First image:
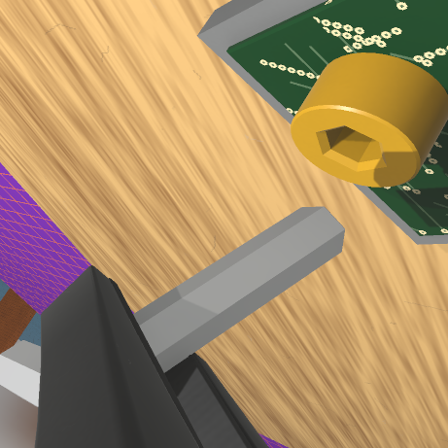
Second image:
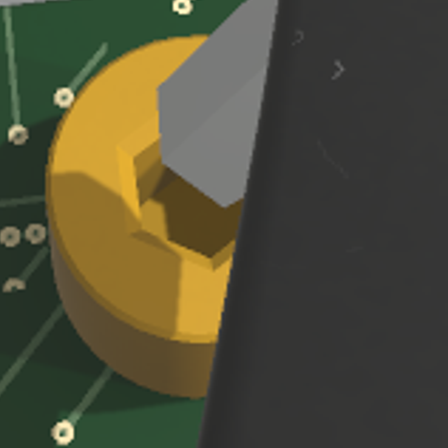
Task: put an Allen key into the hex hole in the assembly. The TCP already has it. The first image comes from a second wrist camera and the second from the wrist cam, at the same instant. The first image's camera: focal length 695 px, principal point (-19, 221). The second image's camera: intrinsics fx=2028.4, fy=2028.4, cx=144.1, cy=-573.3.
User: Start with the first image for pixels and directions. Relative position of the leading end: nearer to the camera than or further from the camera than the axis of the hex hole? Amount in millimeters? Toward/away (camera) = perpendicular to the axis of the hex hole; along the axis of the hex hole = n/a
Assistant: Nearer, 3.3 mm

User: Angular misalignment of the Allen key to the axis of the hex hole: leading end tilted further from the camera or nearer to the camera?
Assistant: Further

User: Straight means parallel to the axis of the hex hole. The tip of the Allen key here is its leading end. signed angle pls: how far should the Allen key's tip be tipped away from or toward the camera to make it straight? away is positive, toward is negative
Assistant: -16.0°

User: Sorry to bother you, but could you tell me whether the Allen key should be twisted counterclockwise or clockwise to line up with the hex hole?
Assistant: Counterclockwise

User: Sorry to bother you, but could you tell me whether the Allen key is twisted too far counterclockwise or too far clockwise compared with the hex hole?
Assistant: Clockwise

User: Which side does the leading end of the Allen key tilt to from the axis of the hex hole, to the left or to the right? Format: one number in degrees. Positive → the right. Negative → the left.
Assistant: 19.8

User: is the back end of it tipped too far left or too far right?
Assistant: left

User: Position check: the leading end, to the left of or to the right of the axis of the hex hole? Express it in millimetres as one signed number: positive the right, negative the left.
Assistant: 2.4
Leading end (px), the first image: (323, 227)
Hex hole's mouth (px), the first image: (350, 149)
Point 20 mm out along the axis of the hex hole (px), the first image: (294, 245)
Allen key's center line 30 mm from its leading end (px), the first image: (178, 323)
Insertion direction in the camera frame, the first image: [0.57, -0.79, 0.23]
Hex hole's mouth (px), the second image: (199, 179)
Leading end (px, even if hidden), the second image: (213, 136)
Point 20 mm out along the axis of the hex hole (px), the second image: (206, 48)
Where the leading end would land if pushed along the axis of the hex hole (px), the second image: (207, 239)
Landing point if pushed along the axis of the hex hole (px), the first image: (371, 145)

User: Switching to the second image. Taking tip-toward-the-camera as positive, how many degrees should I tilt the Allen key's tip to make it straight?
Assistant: -4.3 degrees
